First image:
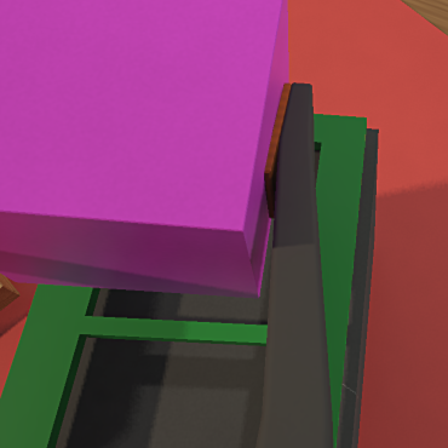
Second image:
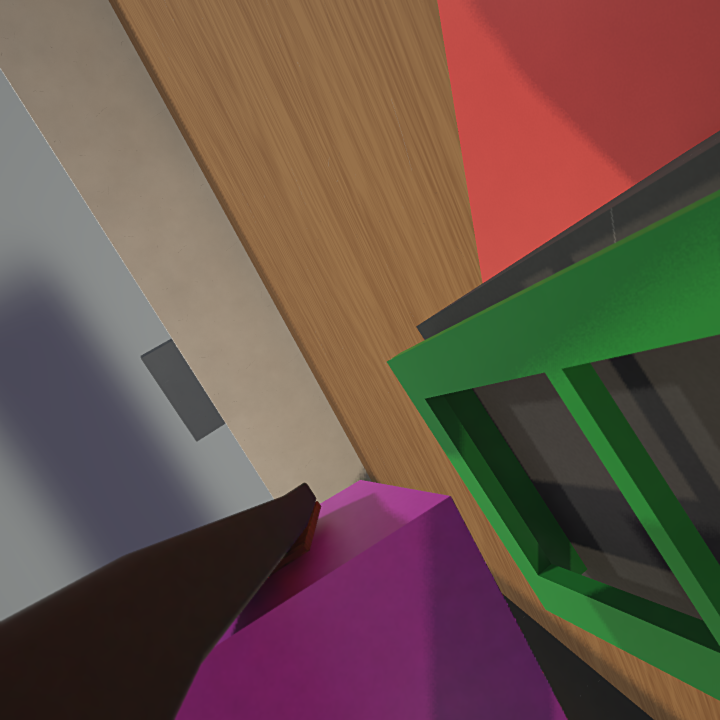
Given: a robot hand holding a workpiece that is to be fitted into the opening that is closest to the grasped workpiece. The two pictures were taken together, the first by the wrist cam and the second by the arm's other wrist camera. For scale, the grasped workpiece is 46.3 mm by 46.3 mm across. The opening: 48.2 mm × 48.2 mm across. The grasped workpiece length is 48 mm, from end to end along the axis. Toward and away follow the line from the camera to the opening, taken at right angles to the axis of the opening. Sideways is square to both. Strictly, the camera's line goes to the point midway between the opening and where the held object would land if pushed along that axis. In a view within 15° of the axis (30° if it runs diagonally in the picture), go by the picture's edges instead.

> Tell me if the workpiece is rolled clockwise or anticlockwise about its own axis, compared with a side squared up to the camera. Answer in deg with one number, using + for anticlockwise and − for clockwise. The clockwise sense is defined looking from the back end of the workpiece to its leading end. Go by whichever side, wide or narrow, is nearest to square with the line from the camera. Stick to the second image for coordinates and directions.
-25

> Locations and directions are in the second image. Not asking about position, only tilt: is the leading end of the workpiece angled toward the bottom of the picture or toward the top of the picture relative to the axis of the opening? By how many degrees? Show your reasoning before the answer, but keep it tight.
Leading end at [457, 604]
20 mm back along its center line: [359, 675]
If it were straight, that would be at [364, 684]
The difference has a component of 10.4 px toward the top of the picture
At about 6.83 px/mm, that's 10.4 / 6.83 = 1.5 mm
Its back end leans asin(1.5 / 20) = 4° that way, so its leading end points toward the bottom of the picture
Final answer: Down, 4°

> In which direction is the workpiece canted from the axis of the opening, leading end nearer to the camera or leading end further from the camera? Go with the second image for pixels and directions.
Further

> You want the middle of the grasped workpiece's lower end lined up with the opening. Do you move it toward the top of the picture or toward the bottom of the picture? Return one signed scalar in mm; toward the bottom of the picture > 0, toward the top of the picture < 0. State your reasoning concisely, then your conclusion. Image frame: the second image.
Leading end at [457, 604], opening at [540, 497]
Gap along the axis ≈ 24.1 mm
Pushed straight in, it lands at [555, 520]
Its miss has a component of 27.1 px toward the bottom of the picture
Scale that way ≈ 5.87 px/mm
Offset = 27.1 / 5.87 = 4.6 mm
Final answer: -4.6
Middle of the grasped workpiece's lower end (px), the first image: [166, 182]
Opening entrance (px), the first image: [213, 221]
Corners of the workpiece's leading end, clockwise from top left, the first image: [82, 77], [289, 101], [259, 298], [16, 282]
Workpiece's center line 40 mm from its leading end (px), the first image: [124, 95]
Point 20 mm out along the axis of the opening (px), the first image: [194, 191]
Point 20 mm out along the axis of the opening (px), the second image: [459, 565]
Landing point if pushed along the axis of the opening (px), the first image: [192, 220]
